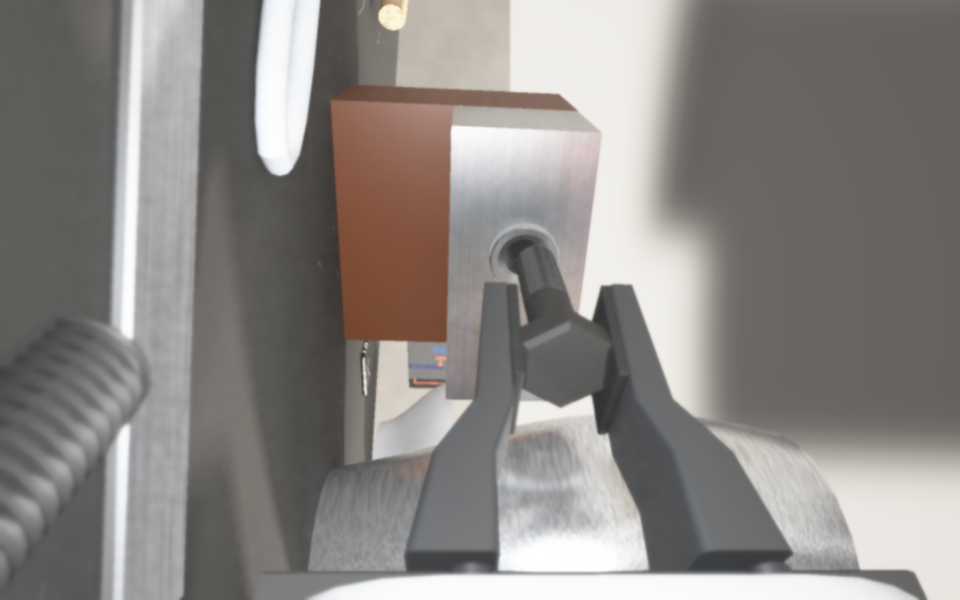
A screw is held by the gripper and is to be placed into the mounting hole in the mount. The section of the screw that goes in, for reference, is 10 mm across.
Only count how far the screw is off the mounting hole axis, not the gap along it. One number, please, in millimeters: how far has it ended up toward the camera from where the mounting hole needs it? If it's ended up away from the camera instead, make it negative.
+2 mm

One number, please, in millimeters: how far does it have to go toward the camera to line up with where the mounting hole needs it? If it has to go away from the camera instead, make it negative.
-2 mm

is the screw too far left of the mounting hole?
no
